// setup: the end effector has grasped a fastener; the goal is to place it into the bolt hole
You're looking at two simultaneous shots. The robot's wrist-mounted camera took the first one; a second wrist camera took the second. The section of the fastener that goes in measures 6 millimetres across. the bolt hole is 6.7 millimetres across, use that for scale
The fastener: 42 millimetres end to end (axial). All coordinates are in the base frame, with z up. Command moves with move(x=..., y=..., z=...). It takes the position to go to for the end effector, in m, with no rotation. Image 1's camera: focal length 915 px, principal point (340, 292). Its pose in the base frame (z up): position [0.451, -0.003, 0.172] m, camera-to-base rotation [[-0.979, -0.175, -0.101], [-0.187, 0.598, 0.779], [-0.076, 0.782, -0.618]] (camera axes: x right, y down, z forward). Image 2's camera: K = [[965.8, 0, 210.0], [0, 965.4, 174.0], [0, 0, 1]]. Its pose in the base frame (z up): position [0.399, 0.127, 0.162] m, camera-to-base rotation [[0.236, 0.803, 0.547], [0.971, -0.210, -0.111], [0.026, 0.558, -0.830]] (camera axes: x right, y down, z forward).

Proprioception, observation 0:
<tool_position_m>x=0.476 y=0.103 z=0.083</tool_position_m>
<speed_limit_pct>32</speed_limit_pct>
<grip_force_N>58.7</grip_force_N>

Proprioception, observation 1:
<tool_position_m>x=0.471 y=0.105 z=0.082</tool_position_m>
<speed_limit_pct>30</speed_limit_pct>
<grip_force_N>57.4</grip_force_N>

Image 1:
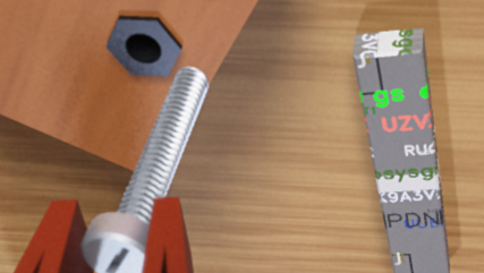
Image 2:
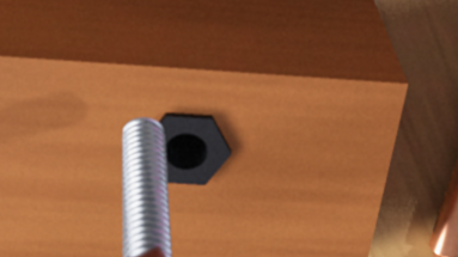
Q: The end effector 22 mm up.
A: move(x=0.471, y=0.105, z=0.104)

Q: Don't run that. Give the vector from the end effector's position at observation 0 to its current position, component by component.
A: x=-0.005 y=0.002 z=-0.001

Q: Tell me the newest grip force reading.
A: 57.4 N
